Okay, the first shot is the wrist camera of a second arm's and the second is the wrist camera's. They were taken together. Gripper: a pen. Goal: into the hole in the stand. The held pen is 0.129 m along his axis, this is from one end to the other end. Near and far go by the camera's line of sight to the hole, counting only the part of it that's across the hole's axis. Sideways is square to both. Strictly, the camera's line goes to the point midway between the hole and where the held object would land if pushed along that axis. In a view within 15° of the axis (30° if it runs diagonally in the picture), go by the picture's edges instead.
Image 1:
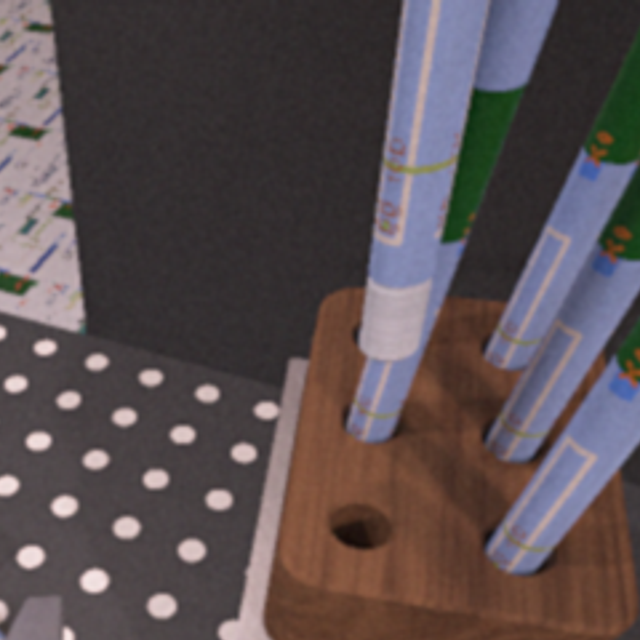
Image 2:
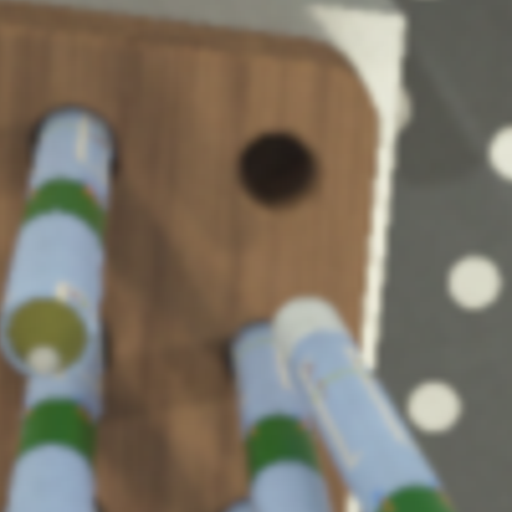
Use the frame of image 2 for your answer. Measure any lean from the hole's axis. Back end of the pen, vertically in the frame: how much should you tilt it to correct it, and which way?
5°, up
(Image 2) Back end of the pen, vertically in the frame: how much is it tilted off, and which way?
5°, down
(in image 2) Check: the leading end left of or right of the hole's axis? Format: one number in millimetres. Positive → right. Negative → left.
0.9
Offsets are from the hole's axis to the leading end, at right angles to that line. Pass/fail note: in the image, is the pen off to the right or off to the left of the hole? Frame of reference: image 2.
Off to the right
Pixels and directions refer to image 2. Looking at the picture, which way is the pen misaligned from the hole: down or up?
Down
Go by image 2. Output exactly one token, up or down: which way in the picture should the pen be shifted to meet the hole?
up
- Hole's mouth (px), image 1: (362, 522)
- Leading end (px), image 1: (388, 349)
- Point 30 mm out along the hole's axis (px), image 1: (412, 394)
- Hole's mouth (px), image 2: (277, 173)
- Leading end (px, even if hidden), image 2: (305, 328)
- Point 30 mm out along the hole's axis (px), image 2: (290, 221)
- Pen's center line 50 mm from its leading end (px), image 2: (388, 476)
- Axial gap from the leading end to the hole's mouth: 26.1 mm
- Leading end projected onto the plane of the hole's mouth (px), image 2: (293, 280)
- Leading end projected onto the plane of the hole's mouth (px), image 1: (350, 462)
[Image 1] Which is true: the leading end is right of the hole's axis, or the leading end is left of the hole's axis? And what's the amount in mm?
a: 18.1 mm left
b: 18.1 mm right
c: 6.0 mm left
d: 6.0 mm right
c
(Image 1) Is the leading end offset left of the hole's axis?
Yes
